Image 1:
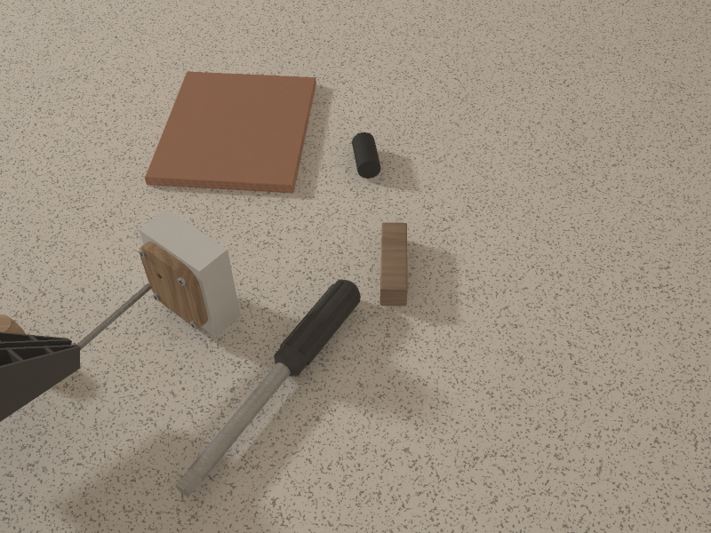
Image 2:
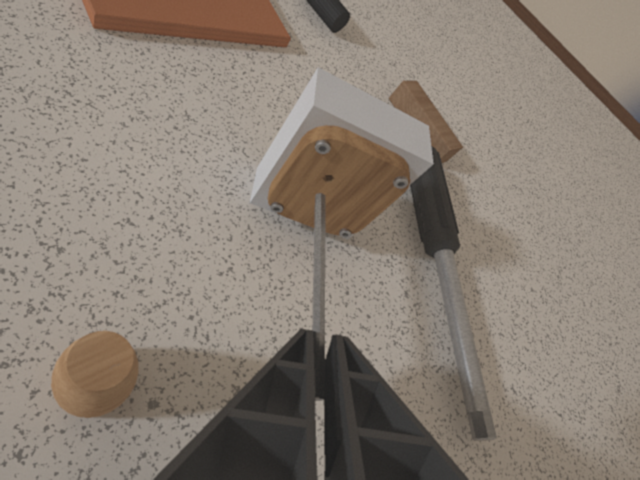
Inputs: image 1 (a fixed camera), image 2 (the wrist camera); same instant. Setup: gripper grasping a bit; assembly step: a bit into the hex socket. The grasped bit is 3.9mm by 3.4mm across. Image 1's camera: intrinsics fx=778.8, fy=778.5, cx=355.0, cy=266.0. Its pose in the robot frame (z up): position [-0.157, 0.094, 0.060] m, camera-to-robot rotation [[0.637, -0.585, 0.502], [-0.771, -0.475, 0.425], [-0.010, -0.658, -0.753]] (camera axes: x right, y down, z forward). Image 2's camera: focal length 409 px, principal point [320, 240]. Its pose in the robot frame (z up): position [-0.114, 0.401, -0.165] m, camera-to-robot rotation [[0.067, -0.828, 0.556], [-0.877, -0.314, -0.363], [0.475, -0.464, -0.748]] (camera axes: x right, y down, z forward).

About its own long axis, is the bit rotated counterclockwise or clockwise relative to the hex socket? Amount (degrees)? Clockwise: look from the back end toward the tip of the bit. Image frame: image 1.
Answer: Hard to tell from this view: probably between 1 degree clockwise and 27 degrees counterclockwise. I'd look again from closer, or from another side.
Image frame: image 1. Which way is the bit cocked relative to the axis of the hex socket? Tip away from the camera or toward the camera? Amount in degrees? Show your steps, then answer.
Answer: Tip at [149, 285]
30 mm back along its center line: [108, 321]
If it were straight, that would be at [105, 319]
The difference has a component of 0.6 px toward the camera
At about 0.49 px/mm, that's 0.6 / 0.49 = 1.2 mm
Its back end leans asin(1.2 / 30) = 2° that way, so its tip points away from the camera
Answer: Away, 2 degrees
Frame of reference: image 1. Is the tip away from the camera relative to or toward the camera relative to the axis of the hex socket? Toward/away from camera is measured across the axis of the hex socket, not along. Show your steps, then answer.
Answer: Image 1: tip at [149, 285], hex socket at [159, 276]
Image 2: tip at [320, 195], hex socket at [328, 178]
Let g be the gap along the axis, d the offset away from image 1's camera, and s the offset downward in image 1
s ≈ 0.6 mm
In image 1 it looks 7.2 mm out along the axis: 0.95 g + 0.32 d = 7.2
In image 2 it looks -2.5 mm across the axis (right is positive): -0.91 d + 0.42 s = -2.5
Solving: g = 6.6 mm, d = 3.0 mm
Answer: Away
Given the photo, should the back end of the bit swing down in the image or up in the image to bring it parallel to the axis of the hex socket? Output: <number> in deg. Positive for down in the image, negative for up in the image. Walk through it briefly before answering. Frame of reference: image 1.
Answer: Tip at [149, 285]
30 mm back along its center line: [108, 321]
If it were straight, that would be at [105, 319]
The difference has a component of 2.9 px down in the image
At about 1.93 px/mm, that's 2.9 / 1.93 = 1.5 mm
Its back end leans asin(1.5 / 30) = 3° that way, so its tip points up in the image
Answer: -3
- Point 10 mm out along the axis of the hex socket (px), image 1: [145, 287]
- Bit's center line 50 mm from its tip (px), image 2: [318, 334]
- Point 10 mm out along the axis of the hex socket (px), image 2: [327, 200]
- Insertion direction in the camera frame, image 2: [0.07, -0.83, 0.56]
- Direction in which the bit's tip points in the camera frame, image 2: [0.01, -0.85, 0.53]
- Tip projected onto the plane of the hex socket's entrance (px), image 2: [321, 181]
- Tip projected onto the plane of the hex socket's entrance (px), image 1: [159, 278]
